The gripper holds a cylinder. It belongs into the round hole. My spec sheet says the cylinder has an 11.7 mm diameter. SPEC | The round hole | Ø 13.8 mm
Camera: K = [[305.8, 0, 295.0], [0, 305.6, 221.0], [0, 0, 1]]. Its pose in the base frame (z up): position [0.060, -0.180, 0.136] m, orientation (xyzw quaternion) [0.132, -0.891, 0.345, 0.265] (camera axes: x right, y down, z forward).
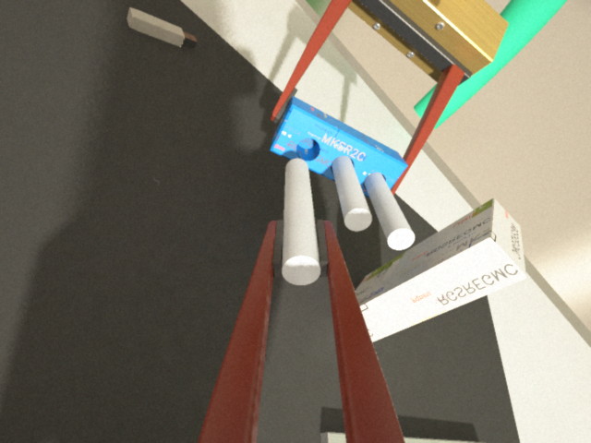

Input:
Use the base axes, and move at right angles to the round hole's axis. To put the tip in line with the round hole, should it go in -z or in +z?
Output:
+z
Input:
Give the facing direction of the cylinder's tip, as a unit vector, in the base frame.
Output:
[-0.08, -0.97, -0.24]
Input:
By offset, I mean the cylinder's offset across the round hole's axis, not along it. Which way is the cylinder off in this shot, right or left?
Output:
It's off to the left.
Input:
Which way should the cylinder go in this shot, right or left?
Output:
It should go right.
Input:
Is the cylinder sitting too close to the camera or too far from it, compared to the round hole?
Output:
Too far
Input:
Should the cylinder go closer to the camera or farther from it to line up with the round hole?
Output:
Closer
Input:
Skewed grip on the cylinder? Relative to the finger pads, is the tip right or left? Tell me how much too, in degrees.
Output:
1° left
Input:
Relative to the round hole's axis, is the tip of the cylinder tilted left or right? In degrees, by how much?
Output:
1° left
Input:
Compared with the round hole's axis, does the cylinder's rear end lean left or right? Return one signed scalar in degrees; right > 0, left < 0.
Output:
1
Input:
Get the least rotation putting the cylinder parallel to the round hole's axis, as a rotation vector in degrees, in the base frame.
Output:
[-1, 0, -1]
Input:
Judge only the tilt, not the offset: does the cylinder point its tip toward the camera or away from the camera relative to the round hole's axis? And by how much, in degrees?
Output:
1° away
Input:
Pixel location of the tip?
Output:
(297, 169)
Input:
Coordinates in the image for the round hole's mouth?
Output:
(308, 149)
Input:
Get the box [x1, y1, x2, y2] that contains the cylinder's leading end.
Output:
[285, 158, 308, 179]
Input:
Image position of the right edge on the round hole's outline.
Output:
(320, 149)
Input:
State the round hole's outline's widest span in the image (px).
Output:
24
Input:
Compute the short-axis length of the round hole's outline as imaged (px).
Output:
23
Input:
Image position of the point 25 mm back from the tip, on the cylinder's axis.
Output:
(297, 191)
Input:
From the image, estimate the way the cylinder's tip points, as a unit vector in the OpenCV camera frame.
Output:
[-0.01, -0.54, 0.84]
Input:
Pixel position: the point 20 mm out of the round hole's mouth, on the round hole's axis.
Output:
(309, 163)
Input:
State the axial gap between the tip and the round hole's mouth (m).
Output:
0.0213
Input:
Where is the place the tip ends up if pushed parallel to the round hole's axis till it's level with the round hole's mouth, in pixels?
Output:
(297, 154)
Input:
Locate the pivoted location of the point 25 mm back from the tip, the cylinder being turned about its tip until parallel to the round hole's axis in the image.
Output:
(296, 191)
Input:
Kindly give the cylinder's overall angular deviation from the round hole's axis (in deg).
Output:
1
